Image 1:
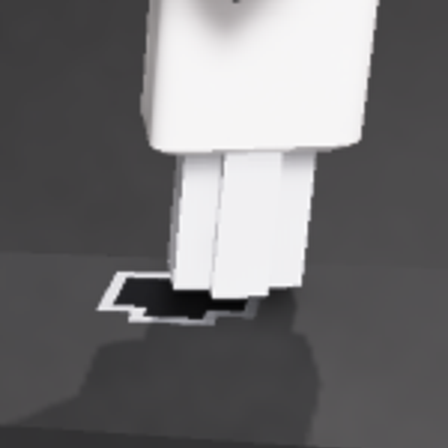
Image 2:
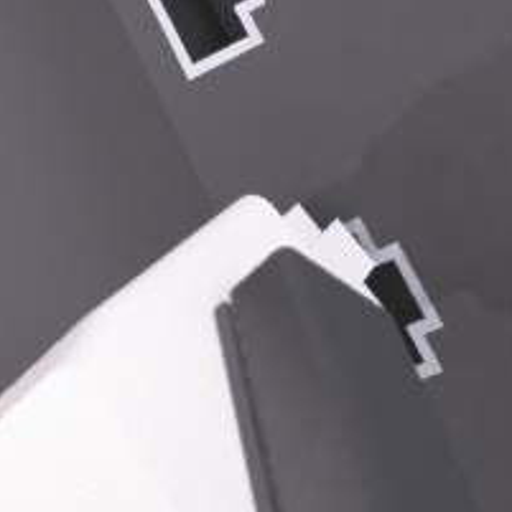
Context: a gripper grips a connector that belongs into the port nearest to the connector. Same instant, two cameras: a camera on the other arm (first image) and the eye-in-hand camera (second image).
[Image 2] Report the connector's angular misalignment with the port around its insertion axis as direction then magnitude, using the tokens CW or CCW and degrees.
CCW 15
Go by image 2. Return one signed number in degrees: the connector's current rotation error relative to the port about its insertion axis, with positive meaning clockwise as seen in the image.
-15
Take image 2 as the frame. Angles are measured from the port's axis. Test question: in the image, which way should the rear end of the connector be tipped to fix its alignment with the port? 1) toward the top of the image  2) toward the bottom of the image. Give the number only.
2
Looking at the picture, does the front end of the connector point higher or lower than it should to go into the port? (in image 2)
lower
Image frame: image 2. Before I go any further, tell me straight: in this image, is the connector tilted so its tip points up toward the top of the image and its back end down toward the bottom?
No
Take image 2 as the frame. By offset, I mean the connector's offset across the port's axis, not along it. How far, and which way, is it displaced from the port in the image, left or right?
3.4 mm left
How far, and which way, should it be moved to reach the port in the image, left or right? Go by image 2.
3.4 mm right
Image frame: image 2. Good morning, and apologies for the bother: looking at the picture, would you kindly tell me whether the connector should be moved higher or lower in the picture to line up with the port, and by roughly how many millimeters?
Lower, by 3.0 mm
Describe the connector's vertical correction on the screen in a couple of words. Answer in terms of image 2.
Move it down
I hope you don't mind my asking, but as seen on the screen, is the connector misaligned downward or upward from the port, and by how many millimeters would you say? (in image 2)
Upward, 3.0 mm
